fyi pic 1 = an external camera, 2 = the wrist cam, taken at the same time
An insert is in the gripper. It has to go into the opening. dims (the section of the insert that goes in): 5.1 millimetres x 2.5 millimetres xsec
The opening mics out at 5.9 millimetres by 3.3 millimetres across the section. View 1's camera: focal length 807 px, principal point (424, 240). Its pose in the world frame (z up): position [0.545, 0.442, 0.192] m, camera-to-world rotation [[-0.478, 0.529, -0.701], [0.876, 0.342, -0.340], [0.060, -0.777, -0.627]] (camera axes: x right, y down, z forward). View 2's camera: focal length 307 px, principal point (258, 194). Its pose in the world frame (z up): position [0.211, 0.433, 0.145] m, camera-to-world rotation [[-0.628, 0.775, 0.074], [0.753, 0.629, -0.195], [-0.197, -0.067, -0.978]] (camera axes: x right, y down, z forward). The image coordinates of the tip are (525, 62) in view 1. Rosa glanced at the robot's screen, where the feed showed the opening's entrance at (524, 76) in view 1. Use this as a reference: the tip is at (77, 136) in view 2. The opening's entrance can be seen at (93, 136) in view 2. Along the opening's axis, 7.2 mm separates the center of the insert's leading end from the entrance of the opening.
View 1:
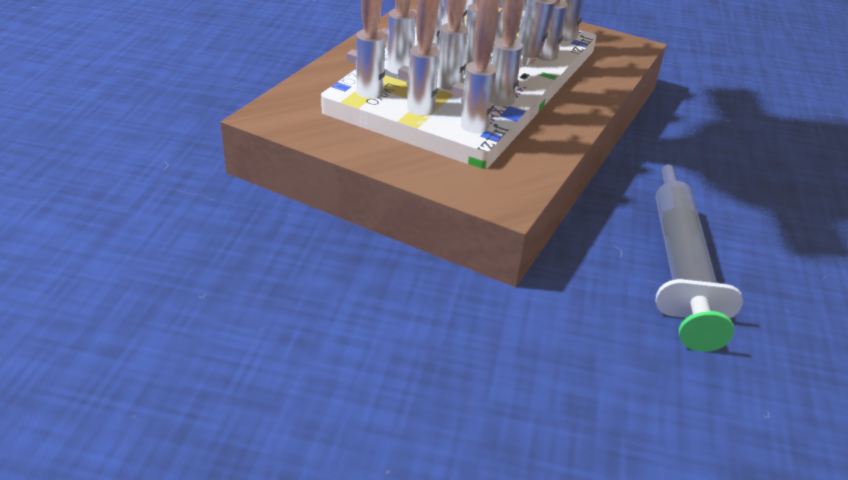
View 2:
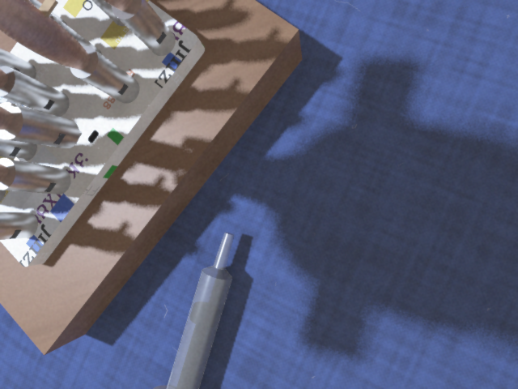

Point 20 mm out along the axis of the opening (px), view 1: (531, 32)
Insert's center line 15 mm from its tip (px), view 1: (533, 30)
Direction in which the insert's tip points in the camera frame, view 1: [-0.14, 0.71, 0.69]
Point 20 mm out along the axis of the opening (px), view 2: (53, 122)
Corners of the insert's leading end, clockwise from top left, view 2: (78, 129), (83, 132), (76, 143), (71, 139)
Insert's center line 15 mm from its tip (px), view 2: (47, 129)
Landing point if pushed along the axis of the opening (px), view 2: (90, 140)
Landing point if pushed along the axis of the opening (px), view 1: (522, 78)
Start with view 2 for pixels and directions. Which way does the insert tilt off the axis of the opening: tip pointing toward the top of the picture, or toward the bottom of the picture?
Up
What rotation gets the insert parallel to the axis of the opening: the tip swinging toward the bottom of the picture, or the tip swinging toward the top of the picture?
Down
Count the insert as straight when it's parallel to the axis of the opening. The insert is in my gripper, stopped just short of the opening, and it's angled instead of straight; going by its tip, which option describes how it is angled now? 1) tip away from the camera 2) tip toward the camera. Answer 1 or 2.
1
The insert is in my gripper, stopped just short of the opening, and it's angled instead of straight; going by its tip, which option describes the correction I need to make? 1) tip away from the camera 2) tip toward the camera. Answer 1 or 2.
2
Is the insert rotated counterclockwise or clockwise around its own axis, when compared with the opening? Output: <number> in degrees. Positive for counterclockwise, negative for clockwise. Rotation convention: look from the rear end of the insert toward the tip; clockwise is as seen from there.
1
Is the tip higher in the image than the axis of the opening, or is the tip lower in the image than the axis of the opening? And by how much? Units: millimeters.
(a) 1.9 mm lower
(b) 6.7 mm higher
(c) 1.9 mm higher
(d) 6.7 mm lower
a
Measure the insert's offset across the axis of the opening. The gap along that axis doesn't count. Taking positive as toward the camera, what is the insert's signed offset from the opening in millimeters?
-0.7 mm
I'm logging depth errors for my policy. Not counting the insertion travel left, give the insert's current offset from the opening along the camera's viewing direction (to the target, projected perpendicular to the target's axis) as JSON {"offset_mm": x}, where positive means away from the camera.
{"offset_mm": 0.7}
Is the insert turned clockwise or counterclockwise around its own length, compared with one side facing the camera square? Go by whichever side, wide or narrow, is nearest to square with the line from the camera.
Clockwise
